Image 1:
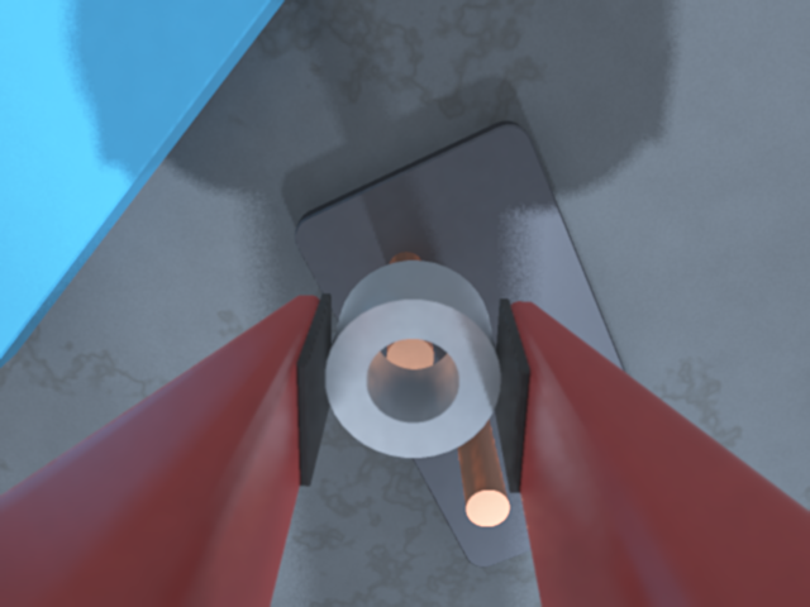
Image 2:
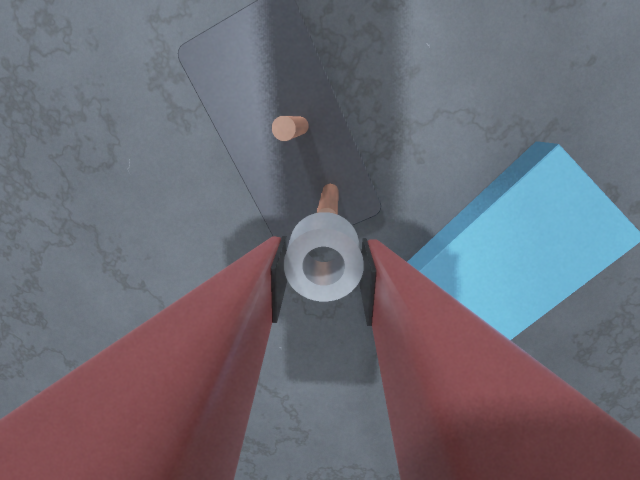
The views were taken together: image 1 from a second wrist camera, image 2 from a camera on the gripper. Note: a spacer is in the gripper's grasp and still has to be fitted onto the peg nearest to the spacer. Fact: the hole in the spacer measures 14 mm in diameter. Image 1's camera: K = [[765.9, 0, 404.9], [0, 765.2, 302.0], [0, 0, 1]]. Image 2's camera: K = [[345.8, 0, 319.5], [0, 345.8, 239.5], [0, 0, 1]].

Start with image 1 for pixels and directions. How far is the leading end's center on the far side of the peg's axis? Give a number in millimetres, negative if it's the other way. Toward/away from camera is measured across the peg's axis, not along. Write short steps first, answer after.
Image 1: leading end at (414, 332), peg at (410, 358)
Image 2: leading end at (324, 245), peg at (326, 218)
Let g be the gap along the axis, d the offset away from image 1's camera, and s the offset to the right in image 1
s ≈ 1.0 mm
In image 1 it looks -4.4 mm out along the axis: 0.43 g + 0.9 d - 0.01 s = -4.4
In image 2 it looks 10.1 mm out along the axis: 0.27 g - 0.94 d + 0.18 s = 10.1
Solving: g = 7.4 mm, d = -8.4 mm
Answer: -8.4
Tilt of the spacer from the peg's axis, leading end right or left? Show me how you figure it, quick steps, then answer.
Leading end at (414, 332)
10 mm back along its center line: (413, 356)
If it were straight, that would be at (415, 357)
The difference has a component of 2.2 px left
At about 6.23 px/mm, that's 2.2 / 6.23 = 0.4 mm
Its back end leans asin(0.4 / 10) = 2° that way, so its leading end points right
Answer: Right
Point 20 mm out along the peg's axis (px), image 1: (412, 411)
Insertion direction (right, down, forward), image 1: [-0.01, -0.36, 0.93]
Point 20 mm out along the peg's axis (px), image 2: (324, 234)
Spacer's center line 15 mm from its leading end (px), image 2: (323, 261)
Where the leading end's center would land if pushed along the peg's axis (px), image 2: (325, 238)
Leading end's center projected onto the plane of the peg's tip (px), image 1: (413, 316)
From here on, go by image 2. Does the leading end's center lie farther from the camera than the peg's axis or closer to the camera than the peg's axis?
Farther
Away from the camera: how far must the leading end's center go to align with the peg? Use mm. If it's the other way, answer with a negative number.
-8.4
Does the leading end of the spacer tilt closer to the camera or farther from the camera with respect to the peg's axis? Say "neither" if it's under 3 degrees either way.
neither
